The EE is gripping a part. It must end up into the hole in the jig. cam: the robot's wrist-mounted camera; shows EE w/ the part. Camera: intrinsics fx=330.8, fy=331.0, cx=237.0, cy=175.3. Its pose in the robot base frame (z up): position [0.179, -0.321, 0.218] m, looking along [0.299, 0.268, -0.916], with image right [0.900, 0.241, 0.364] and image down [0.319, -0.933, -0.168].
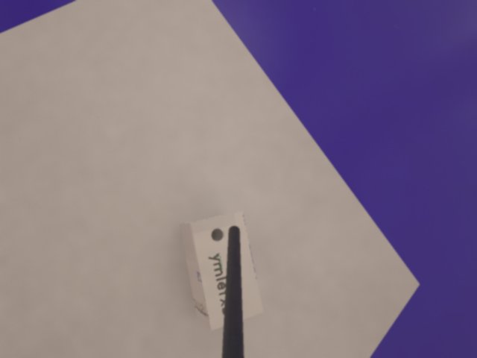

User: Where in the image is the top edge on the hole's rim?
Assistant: [217, 228]
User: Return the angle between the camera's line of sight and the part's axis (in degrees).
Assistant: 23.5°
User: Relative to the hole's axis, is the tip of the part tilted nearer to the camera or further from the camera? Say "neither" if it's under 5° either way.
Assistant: Further
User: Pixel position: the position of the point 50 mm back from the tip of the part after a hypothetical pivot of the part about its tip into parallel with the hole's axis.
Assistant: [282, 228]
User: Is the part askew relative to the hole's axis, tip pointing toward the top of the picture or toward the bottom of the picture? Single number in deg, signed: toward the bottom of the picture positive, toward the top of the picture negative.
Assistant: -23.8
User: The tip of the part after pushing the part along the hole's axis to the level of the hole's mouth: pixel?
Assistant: [217, 231]
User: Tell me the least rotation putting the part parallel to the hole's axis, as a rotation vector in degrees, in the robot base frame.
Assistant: [-29, 13, 0]
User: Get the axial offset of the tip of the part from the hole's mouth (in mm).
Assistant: 27 mm
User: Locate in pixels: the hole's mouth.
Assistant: [217, 234]
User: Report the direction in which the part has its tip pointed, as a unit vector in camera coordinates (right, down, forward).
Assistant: [-0.01, -0.24, 0.97]
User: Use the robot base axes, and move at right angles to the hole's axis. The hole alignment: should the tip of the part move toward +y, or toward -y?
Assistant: -y
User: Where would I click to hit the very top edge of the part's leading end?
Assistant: [234, 225]
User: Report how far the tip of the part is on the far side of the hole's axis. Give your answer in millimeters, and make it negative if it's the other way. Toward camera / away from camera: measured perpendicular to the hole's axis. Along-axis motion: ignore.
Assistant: 0
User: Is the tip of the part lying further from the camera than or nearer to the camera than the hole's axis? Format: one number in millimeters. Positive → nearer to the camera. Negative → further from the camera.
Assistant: 0
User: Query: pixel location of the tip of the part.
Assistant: [234, 231]
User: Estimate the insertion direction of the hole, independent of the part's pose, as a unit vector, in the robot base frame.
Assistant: [0.00, 0.00, -1.00]
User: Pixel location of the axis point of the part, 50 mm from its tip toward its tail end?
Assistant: [233, 286]
